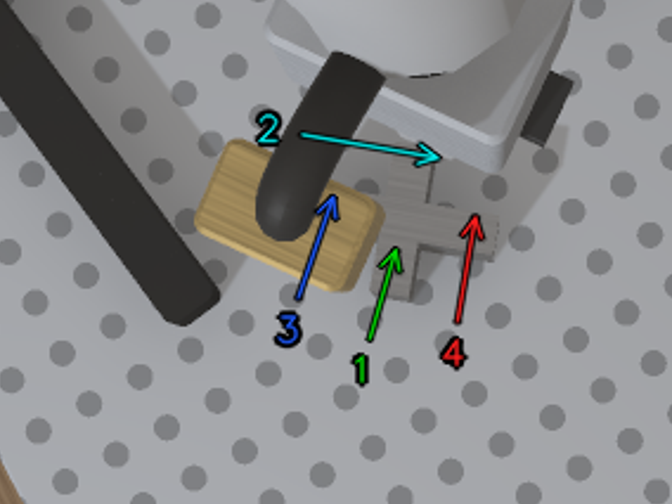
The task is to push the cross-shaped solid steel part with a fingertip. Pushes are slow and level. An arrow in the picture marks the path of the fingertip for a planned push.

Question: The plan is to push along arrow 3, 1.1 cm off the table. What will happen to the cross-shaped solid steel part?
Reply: It slides, and turns clockwise by about 30° (seen from above).
